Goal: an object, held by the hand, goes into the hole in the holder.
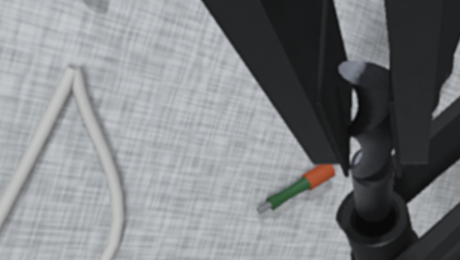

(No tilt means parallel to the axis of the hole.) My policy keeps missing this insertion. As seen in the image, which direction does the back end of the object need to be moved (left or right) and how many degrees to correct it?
Left, 3.6 degrees
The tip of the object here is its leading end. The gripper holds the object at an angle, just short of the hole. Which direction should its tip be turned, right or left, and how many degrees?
Right, 3.6 degrees
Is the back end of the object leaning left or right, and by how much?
Right, 3.6°
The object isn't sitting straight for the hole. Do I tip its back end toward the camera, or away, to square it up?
Away
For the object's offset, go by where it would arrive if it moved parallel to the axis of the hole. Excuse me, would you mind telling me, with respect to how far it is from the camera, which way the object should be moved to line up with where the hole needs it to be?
Nearer the camera
